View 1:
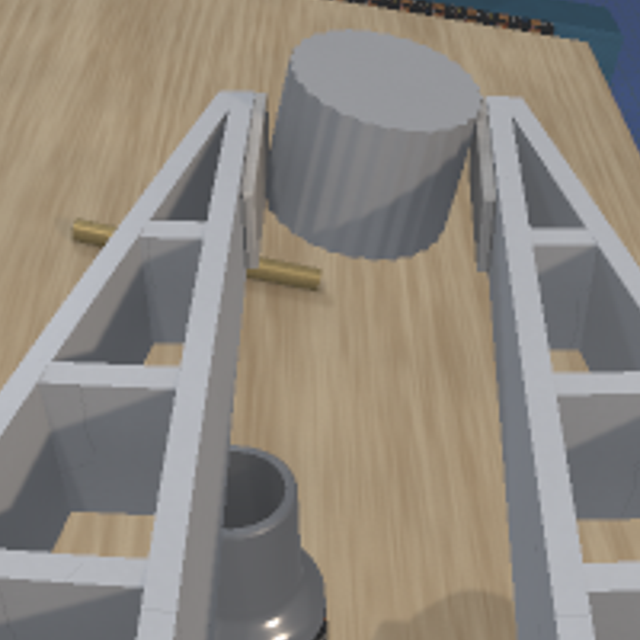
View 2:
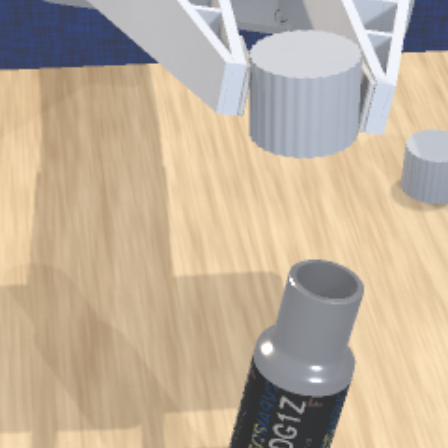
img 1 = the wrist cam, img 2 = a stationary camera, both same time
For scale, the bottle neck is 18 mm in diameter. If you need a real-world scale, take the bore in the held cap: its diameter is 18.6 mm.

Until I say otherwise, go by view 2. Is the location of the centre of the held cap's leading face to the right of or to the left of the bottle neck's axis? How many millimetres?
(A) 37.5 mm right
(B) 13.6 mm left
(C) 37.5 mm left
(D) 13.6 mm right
B
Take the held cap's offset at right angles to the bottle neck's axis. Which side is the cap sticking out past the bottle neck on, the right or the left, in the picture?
left
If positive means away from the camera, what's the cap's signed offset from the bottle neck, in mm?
-12.5 mm
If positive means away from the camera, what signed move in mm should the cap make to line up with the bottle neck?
+12.5 mm
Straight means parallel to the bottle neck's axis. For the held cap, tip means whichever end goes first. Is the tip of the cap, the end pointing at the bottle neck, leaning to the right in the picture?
Yes
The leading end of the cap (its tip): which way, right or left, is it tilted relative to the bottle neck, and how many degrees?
Right, 12°
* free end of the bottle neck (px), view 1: (230, 489)
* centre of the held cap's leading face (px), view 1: (354, 202)
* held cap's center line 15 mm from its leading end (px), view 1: (382, 97)
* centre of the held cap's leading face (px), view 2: (303, 132)
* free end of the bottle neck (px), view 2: (327, 280)
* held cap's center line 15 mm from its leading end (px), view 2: (305, 65)
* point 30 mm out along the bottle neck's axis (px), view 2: (359, 168)
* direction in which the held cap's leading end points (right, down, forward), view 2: [0.03, 0.79, 0.61]
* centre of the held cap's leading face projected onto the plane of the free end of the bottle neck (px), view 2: (262, 293)
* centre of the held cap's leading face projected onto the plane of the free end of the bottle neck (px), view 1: (353, 449)
